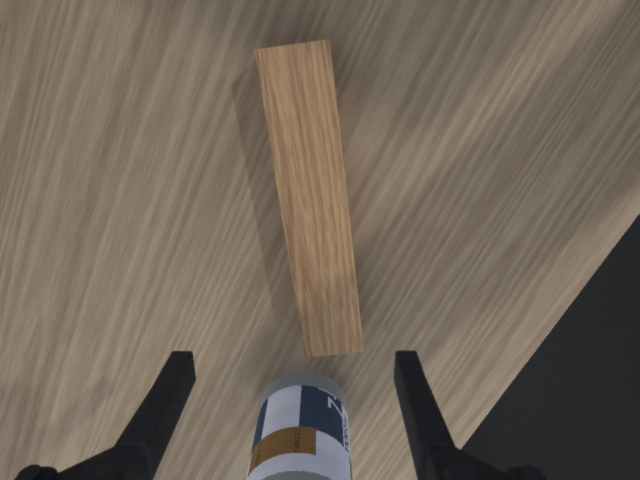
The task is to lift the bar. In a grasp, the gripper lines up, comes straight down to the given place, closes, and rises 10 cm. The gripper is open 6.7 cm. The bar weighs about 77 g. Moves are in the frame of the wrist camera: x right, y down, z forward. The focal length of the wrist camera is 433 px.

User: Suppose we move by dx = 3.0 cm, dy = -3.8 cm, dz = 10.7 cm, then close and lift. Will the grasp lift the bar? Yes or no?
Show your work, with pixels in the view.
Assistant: Open fingertips: (299, 246) and (414, 246)
Their height above the table: 0.5 cm
Way in: a finger hits the bar at (290, 266).
Answer: No

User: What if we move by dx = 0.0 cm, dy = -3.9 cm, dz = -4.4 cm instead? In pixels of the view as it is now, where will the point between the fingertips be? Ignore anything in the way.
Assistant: (283, 255)

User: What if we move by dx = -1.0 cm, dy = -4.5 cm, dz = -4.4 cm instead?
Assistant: (240, 228)

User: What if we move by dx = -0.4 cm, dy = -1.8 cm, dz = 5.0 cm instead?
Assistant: (293, 293)
